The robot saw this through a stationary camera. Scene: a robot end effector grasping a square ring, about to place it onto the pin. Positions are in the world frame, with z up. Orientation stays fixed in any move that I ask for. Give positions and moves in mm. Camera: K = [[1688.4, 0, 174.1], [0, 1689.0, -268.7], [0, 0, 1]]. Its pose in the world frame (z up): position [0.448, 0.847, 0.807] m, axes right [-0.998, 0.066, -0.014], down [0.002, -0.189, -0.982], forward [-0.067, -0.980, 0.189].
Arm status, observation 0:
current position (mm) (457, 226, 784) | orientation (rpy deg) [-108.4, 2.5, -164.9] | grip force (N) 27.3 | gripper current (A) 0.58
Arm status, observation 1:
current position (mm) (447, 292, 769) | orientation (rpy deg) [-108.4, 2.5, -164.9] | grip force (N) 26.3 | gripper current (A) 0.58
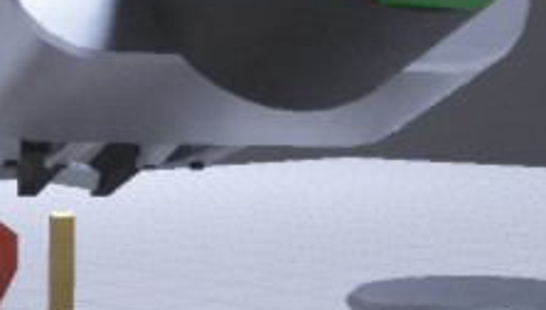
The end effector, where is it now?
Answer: (447, 292, 769)
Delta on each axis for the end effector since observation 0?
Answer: (-10, 66, -15)
